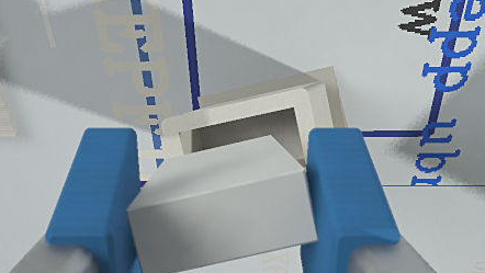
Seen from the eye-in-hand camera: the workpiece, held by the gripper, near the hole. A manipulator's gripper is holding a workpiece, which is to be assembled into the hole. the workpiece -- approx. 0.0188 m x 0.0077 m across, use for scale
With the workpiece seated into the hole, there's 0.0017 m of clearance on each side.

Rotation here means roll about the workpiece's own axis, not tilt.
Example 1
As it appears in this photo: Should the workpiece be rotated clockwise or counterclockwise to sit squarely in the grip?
Clockwise
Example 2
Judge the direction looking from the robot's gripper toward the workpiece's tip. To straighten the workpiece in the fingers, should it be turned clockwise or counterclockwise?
Clockwise
